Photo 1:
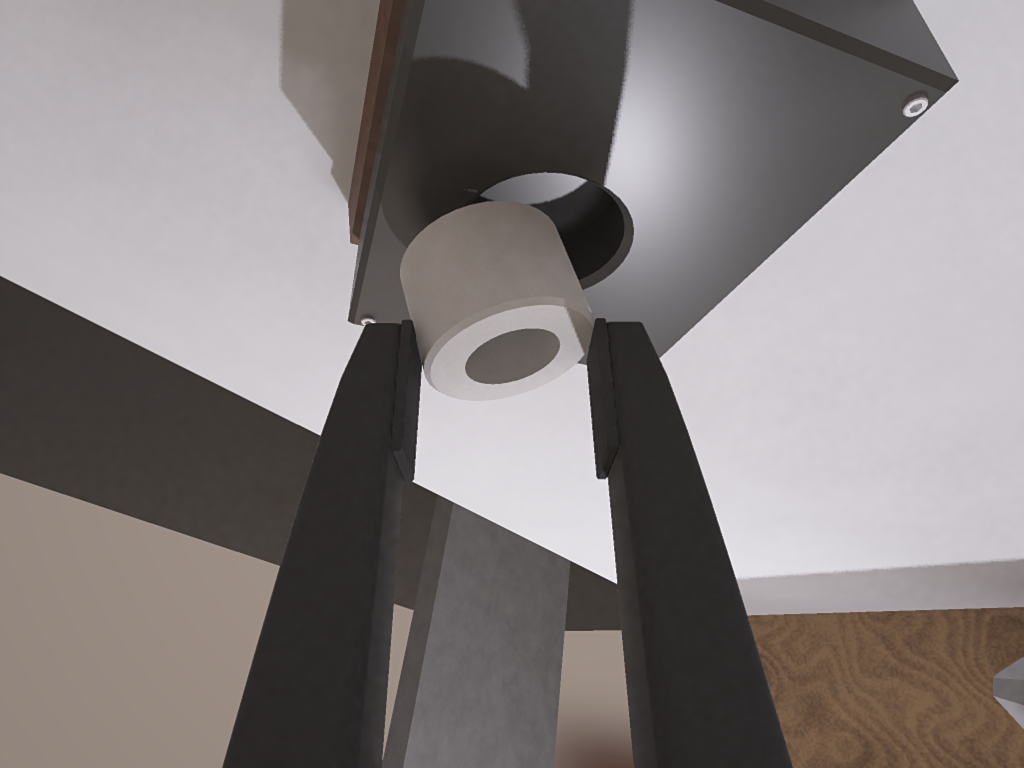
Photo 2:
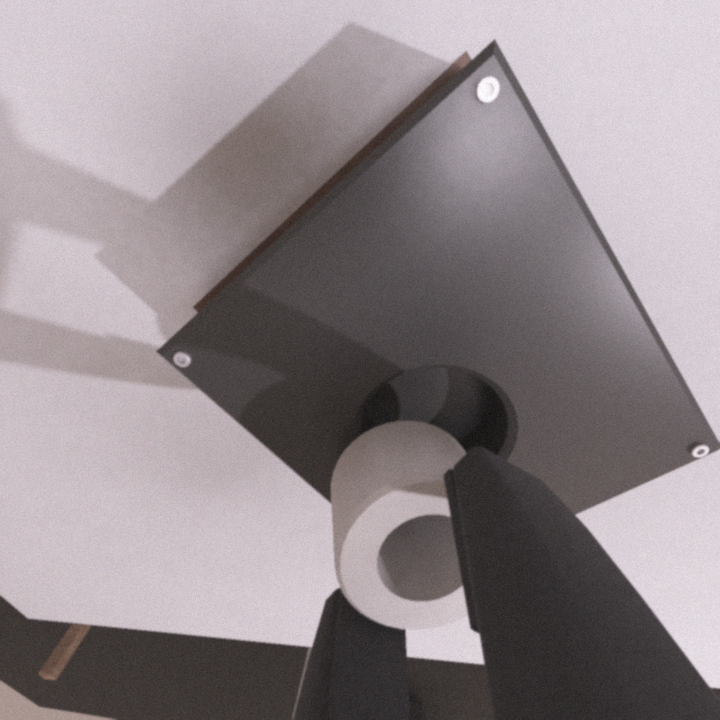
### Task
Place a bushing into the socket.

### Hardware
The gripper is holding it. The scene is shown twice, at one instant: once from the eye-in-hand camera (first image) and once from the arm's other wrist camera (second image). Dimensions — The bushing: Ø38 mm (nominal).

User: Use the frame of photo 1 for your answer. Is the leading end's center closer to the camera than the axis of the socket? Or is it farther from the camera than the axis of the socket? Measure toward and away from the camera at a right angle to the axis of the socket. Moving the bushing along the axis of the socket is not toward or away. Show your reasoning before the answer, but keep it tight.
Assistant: Photo 1: leading end at [481, 263], socket at [542, 243]
Photo 2: leading end at [402, 487], socket at [434, 436]
Let g be the gap along the axis, d the offset away from photo 1's camera, and s the offset to the right in photo 1
s ≈ -14.4 mm
In photo 1 it looks 3.7 mm out along the axis: 0.75 g + 0.66 d + 0.04 s = 3.7
In photo 2 it looks -10.6 mm across the axis (right is positive): 0.73 d + 0.68 s = -10.6
Solving: g = 6.7 mm, d = -1.1 mm
=> Closer

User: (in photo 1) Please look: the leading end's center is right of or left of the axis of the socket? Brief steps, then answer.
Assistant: Leading end at [481, 263], socket at [542, 243]
Gap along the axis ≈ 6.8 mm
Pushed straight in, it lands at [481, 241]
Its miss has a component of 60.4 px left
Scale that way ≈ 4.2 px/mm
Offset = 60.4 / 4.2 = 14.4 mm
=> Left

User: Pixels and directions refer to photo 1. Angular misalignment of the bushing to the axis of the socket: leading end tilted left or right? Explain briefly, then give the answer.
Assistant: Leading end at [481, 263]
20 mm back along its center line: [504, 332]
If it were straight, that would be at [480, 335]
The difference has a component of 24.4 px right
At about 4.61 px/mm, that's 24.4 / 4.61 = 5.3 mm
Its rear end leans asin(5.3 / 20) = 15° that way, so its leading end points left
=> Left
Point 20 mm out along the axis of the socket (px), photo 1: [545, 311]
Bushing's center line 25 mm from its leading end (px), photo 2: [425, 553]
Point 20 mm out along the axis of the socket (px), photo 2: [444, 492]
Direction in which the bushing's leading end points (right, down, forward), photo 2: [-0.10, -0.25, 0.96]
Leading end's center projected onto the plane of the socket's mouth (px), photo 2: [401, 469]

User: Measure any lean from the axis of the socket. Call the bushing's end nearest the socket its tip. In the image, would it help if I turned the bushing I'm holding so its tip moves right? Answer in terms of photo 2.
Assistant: Yes

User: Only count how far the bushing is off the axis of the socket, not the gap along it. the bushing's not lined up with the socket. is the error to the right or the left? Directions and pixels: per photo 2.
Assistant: to the left
